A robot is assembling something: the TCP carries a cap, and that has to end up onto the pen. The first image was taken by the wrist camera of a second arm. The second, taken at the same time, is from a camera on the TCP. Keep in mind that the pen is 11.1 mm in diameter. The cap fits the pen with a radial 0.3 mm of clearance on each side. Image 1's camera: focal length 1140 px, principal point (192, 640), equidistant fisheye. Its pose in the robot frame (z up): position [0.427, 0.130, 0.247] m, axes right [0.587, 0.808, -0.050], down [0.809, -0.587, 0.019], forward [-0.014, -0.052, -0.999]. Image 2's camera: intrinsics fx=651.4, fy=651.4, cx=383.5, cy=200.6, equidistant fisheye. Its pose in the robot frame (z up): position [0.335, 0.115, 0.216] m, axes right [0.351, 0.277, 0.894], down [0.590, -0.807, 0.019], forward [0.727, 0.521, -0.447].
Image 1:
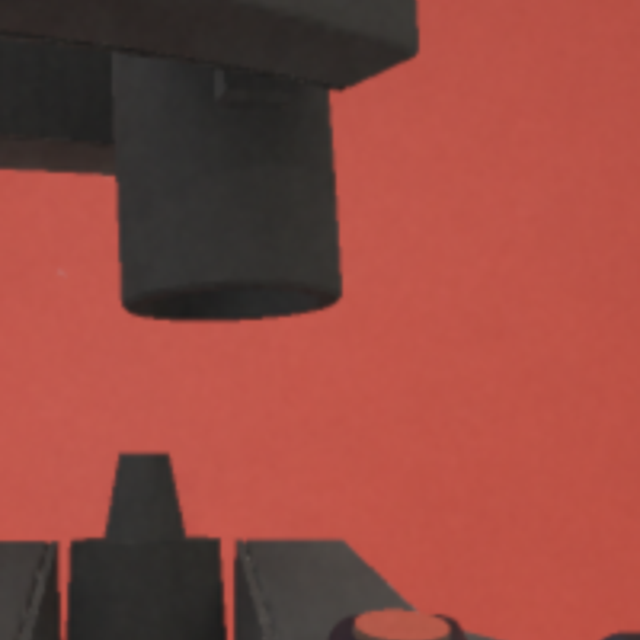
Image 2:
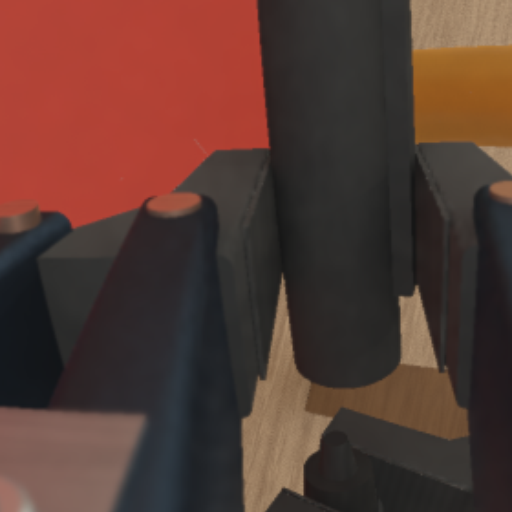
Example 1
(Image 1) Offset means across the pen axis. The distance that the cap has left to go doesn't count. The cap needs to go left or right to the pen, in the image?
Left

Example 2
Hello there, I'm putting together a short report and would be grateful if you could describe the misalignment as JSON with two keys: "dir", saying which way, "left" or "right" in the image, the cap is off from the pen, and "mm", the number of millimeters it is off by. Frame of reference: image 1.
{"dir": "right", "mm": 5.9}

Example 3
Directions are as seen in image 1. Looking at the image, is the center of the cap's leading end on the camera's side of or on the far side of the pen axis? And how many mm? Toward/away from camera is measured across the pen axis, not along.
Far side, 0.4 mm

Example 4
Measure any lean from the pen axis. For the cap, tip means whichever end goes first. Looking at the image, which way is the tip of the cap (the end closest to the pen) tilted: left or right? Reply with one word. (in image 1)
right

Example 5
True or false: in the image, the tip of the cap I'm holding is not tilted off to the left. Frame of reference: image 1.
True

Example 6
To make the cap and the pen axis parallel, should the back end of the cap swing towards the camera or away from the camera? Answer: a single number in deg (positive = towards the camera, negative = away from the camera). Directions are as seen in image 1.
1

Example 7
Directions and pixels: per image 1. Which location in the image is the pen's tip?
(144, 452)

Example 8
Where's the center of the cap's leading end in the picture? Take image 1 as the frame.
(232, 305)

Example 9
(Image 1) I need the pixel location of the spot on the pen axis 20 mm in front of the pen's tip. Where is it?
(142, 159)

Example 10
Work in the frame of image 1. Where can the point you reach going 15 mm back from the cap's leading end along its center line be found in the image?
(221, 95)

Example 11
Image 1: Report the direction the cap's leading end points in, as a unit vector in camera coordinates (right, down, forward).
[0.05, 0.99, 0.12]

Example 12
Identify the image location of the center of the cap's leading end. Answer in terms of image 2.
(348, 357)

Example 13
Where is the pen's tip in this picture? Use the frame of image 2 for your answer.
(335, 438)

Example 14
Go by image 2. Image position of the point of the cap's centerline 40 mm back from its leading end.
(326, 63)

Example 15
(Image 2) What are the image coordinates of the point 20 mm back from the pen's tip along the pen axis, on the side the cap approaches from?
(327, 314)

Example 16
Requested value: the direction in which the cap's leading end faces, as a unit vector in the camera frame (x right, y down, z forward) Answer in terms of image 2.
[0.04, 0.93, 0.36]

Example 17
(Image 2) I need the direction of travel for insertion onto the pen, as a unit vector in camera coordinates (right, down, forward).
[0.01, 0.94, 0.34]

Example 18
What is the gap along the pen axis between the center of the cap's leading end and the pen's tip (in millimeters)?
9.9 mm

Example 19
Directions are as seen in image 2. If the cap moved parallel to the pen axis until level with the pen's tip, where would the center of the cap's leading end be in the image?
(350, 413)

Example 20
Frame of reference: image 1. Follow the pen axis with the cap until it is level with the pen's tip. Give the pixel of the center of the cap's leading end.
(233, 452)

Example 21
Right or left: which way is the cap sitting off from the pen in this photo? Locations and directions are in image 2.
right

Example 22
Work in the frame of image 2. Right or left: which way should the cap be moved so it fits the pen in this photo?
left
